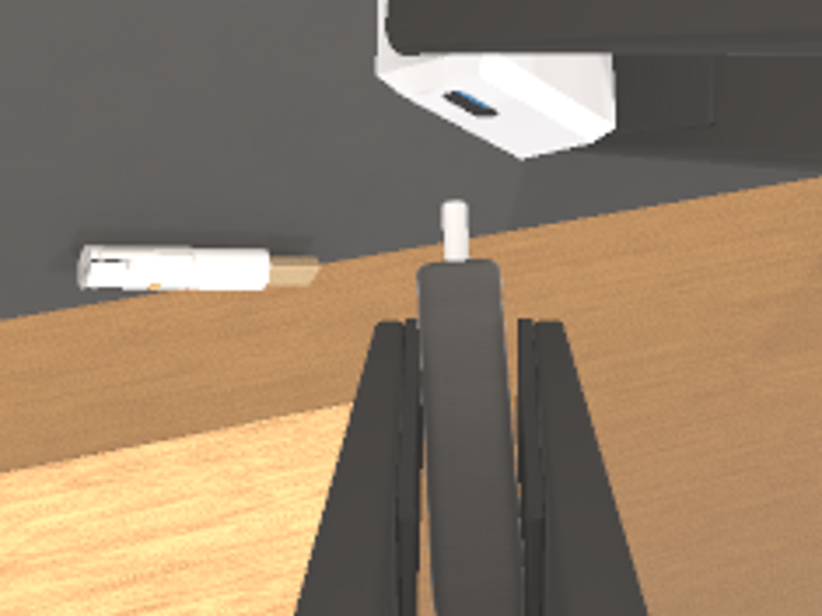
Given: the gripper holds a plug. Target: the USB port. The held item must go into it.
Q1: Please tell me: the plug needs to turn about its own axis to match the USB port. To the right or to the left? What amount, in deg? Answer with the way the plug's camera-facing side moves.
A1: Left, 33°
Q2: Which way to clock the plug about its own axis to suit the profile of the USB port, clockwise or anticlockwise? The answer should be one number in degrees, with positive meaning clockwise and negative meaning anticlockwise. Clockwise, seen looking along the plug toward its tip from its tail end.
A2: -33
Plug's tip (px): x=454, y=212
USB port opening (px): x=470, y=104
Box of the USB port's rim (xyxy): [442, 91, 498, 117]
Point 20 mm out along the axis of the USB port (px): x=472, y=290
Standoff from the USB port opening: 1.20 cm
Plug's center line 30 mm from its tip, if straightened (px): x=454, y=527
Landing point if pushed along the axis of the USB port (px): x=454, y=105
